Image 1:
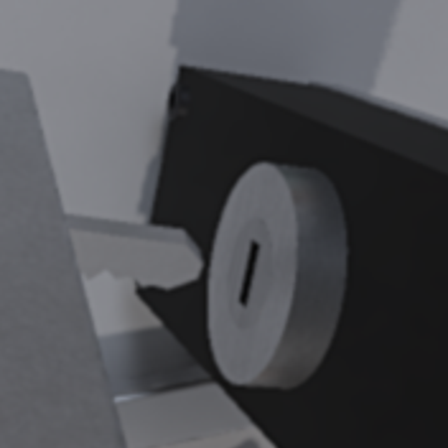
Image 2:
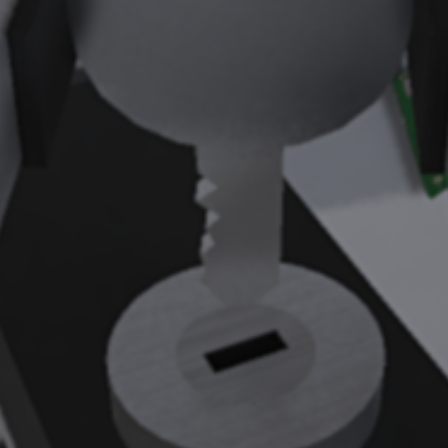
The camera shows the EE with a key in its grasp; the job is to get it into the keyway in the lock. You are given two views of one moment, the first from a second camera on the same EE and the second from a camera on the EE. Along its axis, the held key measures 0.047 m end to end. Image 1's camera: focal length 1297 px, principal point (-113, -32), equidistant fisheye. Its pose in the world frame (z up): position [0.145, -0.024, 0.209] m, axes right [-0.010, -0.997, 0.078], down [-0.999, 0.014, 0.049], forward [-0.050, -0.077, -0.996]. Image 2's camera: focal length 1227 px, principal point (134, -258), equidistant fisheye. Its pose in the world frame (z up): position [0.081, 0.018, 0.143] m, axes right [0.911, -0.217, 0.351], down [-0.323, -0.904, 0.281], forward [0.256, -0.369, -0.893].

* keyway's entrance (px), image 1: (249, 273)
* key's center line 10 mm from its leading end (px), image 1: (120, 253)
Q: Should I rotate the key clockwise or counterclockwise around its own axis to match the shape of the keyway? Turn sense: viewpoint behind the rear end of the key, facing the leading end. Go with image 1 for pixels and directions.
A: counterclockwise
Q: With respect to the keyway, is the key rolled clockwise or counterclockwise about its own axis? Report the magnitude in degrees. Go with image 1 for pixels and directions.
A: 28° clockwise
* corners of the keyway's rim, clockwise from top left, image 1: (251, 238), (260, 245), (246, 308), (238, 301)
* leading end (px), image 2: (238, 296)
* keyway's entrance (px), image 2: (245, 351)
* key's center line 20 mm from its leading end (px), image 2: (239, 131)
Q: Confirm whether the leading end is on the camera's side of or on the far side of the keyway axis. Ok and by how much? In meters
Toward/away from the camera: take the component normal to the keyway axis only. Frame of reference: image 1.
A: 0.002 m to the far side
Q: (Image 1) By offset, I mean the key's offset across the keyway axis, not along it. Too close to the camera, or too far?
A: Too far.
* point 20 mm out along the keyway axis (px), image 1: (92, 256)
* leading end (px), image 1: (197, 264)
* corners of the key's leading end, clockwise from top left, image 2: (226, 286), (250, 286), (249, 306), (225, 305)
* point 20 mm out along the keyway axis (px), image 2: (245, 199)
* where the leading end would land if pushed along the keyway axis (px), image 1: (244, 269)
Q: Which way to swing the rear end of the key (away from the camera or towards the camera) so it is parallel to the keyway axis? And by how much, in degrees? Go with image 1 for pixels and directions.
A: 0°
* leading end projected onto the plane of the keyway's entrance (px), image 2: (238, 339)
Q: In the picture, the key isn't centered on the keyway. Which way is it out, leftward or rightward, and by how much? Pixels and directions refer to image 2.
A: Leftward, 1 mm
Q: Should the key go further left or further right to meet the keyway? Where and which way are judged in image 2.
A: right
